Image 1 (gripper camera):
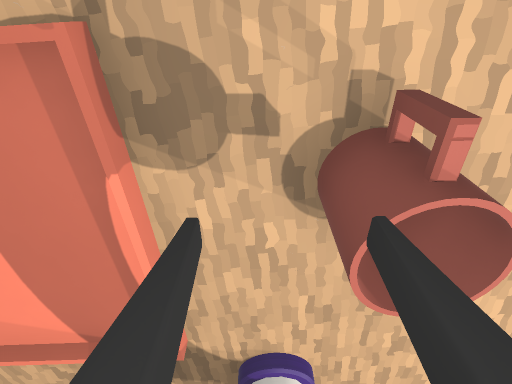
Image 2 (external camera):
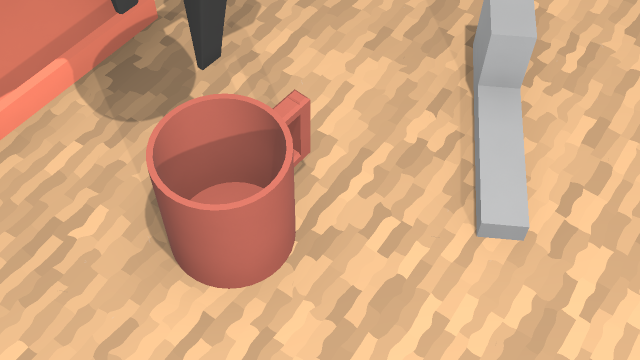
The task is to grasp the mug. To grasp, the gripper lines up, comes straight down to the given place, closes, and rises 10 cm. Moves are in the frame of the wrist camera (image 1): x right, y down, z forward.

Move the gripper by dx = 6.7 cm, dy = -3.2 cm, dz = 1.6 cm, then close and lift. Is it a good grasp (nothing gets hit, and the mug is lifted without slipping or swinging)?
Yes.

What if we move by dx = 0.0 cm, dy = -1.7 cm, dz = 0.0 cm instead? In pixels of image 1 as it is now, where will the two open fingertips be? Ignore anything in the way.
(200, 185) and (369, 184)

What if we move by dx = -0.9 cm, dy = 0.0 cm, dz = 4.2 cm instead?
(199, 219) and (319, 219)
